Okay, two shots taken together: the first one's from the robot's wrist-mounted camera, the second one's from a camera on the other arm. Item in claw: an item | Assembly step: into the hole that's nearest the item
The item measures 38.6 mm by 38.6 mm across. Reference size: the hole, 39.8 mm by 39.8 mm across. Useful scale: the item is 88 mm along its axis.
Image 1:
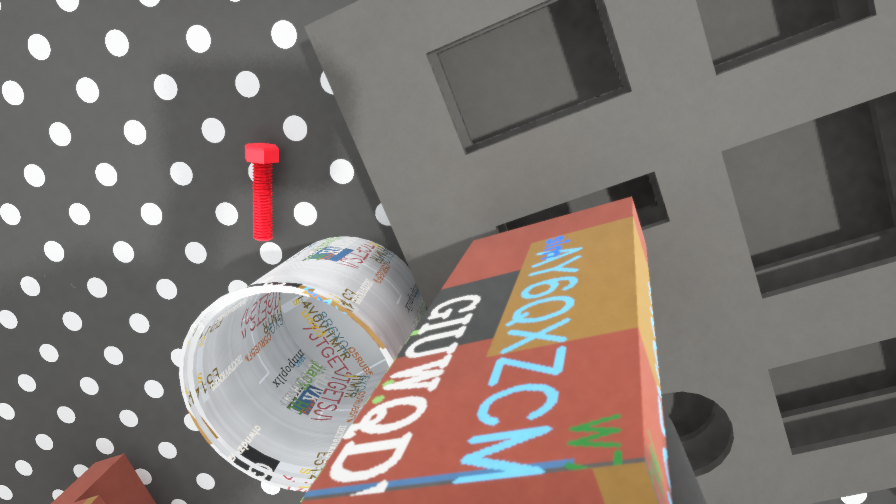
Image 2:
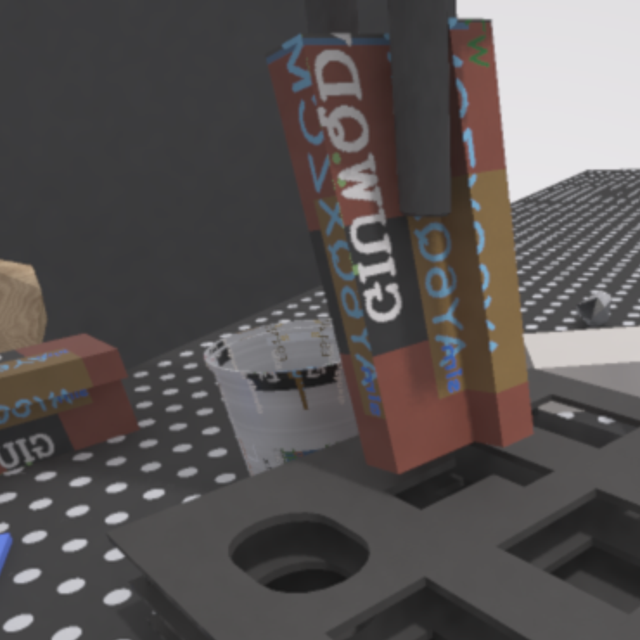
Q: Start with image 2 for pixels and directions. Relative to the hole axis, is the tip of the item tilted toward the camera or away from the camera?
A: toward
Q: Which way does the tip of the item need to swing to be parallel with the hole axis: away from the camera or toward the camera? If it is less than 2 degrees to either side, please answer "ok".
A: away
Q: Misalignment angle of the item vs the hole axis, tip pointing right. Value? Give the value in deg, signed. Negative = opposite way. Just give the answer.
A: +4.9
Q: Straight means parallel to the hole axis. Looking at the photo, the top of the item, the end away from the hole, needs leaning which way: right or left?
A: right
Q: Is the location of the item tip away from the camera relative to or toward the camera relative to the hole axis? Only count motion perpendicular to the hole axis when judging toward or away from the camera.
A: away
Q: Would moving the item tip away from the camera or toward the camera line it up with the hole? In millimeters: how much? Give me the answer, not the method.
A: toward, 5.0 mm
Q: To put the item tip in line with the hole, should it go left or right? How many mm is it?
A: right, 4.7 mm
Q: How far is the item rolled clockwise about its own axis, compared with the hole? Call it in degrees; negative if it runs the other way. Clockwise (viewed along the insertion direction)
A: +1.4
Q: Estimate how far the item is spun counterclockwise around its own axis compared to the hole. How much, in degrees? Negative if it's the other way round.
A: -1.4
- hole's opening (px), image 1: (597, 272)
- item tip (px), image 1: (573, 292)
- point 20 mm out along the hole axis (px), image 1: (606, 304)
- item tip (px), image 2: (437, 445)
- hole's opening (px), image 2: (456, 474)
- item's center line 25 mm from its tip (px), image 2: (420, 353)
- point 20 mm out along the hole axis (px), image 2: (450, 405)
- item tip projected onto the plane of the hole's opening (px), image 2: (439, 467)
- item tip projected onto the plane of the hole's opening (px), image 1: (571, 282)
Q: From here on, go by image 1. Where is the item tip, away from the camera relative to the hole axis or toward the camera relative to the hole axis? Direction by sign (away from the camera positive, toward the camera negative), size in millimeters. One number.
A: +1.3
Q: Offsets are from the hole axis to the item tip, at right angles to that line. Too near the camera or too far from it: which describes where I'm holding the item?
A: Too far from it.
